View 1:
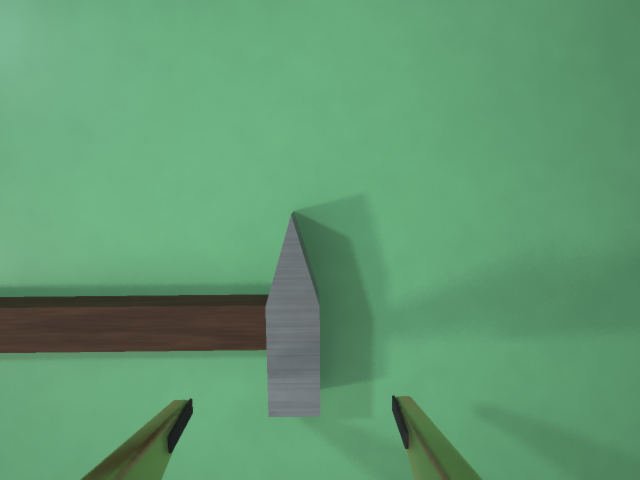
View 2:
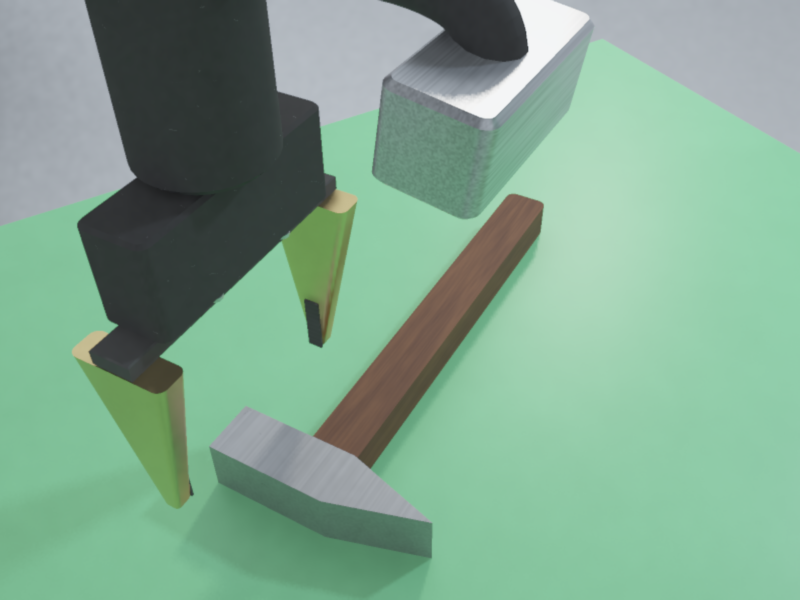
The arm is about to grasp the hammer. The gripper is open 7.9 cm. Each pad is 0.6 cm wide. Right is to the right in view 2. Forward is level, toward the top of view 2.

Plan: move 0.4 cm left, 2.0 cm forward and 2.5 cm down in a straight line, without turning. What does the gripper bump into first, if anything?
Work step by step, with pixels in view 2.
Path of the gripper's tip: (256, 412) to (261, 415)
Height above the table: 4.1 cm to 1.6 cm
Nothing is in the way.
Answer: Nothing
